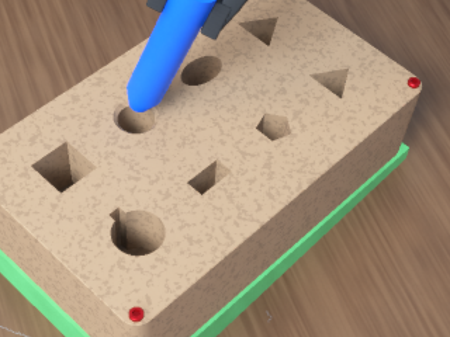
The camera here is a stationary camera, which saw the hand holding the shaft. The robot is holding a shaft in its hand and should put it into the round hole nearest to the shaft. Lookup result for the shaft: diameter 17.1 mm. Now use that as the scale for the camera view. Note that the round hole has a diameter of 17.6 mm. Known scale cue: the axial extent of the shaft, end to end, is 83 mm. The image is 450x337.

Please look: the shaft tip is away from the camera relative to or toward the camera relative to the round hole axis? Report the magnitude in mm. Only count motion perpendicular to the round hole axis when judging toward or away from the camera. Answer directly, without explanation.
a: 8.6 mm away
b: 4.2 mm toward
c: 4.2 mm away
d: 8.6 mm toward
c
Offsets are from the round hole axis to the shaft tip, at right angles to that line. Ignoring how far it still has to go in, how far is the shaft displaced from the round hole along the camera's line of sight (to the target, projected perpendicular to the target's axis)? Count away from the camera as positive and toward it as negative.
+4.2 mm
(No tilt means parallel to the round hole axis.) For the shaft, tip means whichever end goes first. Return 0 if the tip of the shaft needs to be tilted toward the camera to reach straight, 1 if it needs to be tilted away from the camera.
0
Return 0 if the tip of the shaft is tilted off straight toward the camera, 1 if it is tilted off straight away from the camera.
1
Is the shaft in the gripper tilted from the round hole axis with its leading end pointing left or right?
left
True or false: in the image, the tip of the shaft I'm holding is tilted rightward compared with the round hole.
False
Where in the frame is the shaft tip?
(138, 104)
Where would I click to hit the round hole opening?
(136, 116)
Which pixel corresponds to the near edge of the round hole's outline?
(136, 130)
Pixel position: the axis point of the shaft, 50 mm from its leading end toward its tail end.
(172, 37)
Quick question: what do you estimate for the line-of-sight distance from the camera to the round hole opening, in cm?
41.1 cm
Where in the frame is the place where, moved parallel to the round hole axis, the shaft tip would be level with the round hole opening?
(138, 109)
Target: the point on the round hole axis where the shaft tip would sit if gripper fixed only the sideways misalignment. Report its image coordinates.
(135, 110)
